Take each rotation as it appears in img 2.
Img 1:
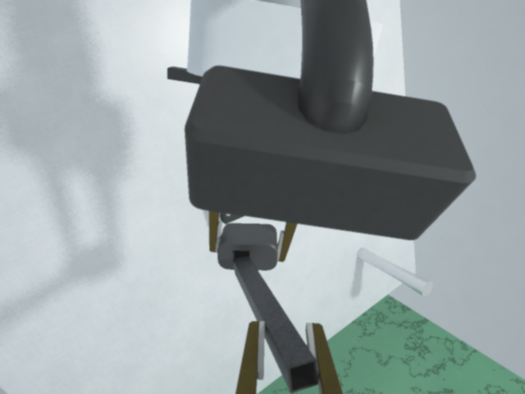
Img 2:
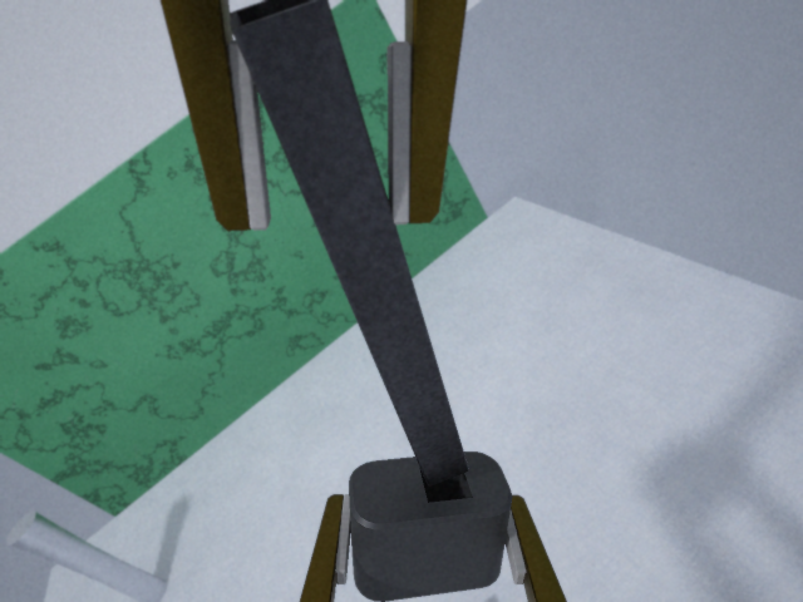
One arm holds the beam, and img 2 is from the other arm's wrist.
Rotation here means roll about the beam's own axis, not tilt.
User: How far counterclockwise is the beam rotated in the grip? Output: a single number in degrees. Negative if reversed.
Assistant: 8
